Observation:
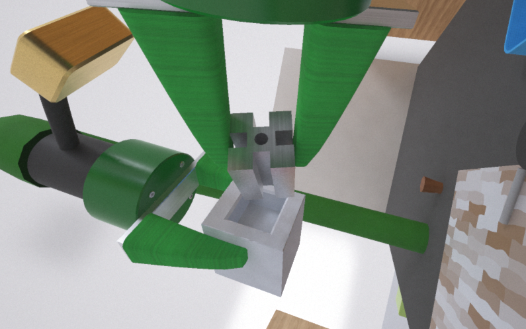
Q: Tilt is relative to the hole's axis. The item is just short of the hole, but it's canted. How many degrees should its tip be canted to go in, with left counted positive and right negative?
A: +5°
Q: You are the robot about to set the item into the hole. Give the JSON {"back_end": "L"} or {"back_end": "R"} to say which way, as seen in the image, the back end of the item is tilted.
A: {"back_end": "L"}
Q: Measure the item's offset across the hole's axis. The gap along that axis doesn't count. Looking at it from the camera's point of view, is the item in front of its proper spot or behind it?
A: front
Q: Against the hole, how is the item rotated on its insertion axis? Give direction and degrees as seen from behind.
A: Anticlockwise 23°
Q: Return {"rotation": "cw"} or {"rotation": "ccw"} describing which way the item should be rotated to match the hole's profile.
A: {"rotation": "cw"}
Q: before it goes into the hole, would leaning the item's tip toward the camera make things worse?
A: no
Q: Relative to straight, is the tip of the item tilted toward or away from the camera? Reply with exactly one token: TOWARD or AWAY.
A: AWAY
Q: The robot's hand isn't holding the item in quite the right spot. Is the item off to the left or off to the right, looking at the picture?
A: It's off to the right.
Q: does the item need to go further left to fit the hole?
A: yes
